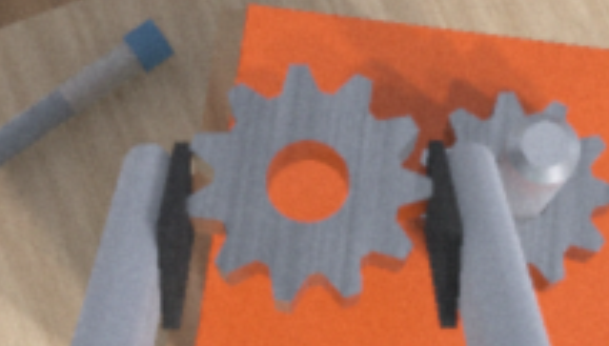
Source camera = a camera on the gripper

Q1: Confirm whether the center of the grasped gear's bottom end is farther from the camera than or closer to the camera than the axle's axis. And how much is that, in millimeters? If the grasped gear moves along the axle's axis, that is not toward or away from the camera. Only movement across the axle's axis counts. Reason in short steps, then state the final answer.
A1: Bottom at (308, 199), axle at (545, 144)
Gap along the axis ≈ 2.2 mm
Pushed straight on, it lands at (308, 202)
Its miss has a component of 131.9 px closer to the camera
Scale that way ≈ 6.43 px/mm
Offset = 131.9 / 6.43 = 20.5 mm
So: 20.5 mm closer
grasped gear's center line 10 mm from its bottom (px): (307, 182)
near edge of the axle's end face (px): (538, 166)
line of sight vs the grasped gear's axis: 13°
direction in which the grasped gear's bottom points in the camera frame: [0.00, 0.23, 0.97]
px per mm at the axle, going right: 6.7
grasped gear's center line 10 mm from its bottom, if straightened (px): (307, 182)
